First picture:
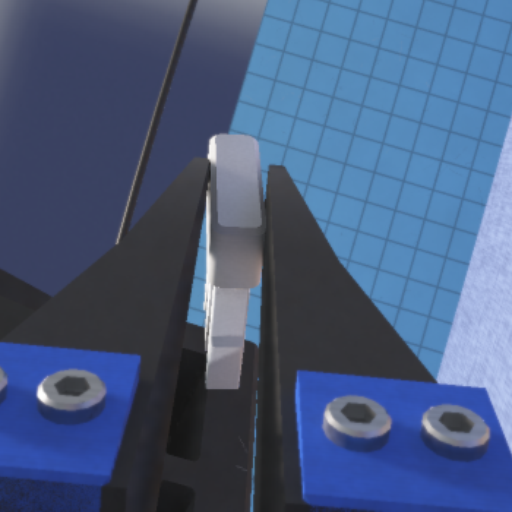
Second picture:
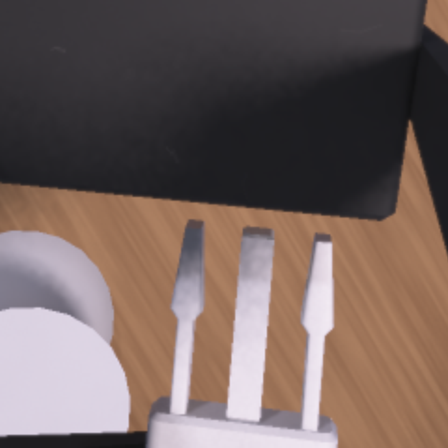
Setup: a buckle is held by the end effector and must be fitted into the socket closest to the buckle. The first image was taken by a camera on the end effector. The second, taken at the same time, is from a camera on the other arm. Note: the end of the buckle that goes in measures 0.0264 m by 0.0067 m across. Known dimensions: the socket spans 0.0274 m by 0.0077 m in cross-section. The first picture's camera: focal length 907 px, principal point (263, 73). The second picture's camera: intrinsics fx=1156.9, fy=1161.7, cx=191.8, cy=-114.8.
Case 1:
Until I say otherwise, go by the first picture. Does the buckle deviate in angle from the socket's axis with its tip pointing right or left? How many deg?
Right, 15 degrees
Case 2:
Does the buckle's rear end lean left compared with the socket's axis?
Yes
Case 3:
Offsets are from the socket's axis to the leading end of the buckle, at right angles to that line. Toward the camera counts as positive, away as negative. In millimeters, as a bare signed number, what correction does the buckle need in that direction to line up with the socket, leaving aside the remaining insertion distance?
6
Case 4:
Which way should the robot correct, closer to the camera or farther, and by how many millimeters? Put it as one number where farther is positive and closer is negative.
-6 mm
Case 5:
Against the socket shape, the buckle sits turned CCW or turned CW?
CCW
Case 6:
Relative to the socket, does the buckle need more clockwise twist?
Yes.
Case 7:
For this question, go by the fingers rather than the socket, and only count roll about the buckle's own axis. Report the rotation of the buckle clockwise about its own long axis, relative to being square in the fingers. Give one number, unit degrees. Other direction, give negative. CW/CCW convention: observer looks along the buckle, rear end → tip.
-6
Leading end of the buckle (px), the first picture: (220, 343)
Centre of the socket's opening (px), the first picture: (188, 401)
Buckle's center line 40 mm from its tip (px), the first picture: (235, 192)
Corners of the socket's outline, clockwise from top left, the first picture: (179, 346), (211, 356), (199, 463), (162, 452)
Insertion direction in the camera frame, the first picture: [-0.36, 0.80, 0.49]
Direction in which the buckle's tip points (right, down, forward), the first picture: [-0.09, 0.86, 0.50]
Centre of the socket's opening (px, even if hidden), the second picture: (234, 158)
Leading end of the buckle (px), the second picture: (258, 230)
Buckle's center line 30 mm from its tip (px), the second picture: (243, 419)
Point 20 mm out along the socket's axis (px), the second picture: (220, 272)
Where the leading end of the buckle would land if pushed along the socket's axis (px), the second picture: (268, 156)
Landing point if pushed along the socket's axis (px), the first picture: (200, 382)
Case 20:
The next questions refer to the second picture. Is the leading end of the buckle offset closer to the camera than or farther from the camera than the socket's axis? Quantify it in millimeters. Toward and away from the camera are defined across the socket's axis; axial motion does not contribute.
Farther, 3 mm
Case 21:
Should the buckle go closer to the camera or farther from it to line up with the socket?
Closer
